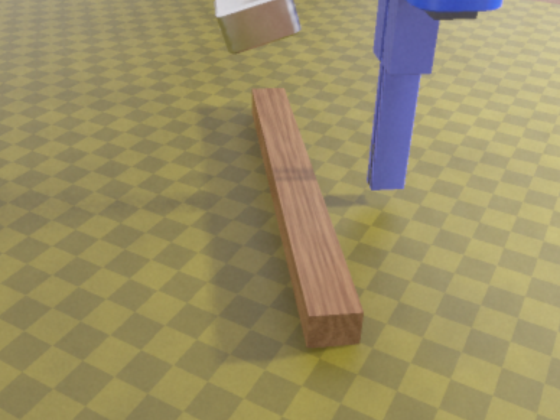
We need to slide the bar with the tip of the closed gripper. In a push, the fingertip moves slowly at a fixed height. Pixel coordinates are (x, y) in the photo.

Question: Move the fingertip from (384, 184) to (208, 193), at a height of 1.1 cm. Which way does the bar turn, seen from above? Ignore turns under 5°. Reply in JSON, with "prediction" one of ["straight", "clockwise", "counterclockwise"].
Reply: {"prediction": "clockwise"}
